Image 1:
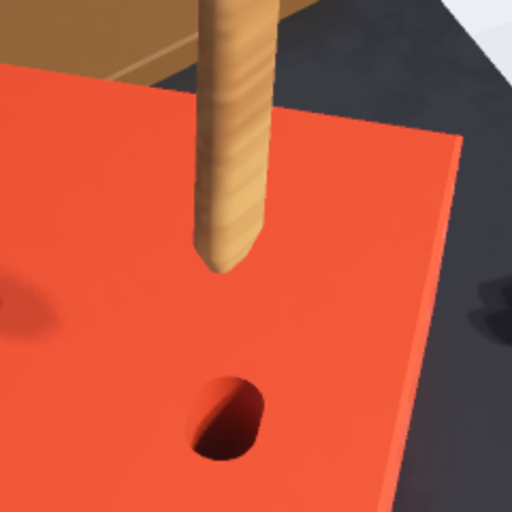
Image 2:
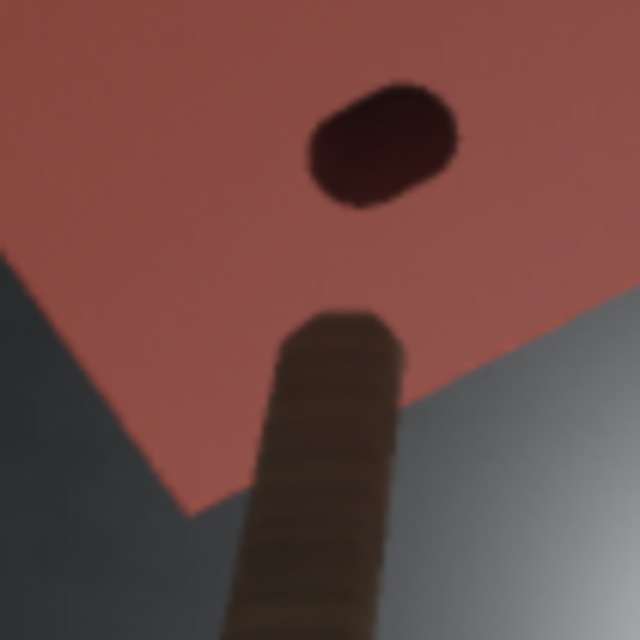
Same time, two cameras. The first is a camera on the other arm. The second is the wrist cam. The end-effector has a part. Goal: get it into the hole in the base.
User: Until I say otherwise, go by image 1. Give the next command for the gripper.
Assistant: Roll the part 29.0° counterclockwise, as seen from its back end. Then guide it straight in.
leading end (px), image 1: [227, 257]
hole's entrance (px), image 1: [224, 417]
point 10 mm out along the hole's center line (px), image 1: [225, 369]
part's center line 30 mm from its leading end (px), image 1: [237, 48]
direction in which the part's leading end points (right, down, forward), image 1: [0.00, 0.52, 0.85]
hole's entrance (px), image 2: [382, 146]
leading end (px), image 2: [345, 328]
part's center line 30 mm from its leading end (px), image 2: [307, 578]
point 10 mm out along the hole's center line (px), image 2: [372, 198]
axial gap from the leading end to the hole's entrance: 30.8 mm
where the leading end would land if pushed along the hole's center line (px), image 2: [379, 149]
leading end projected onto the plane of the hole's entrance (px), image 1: [224, 420]
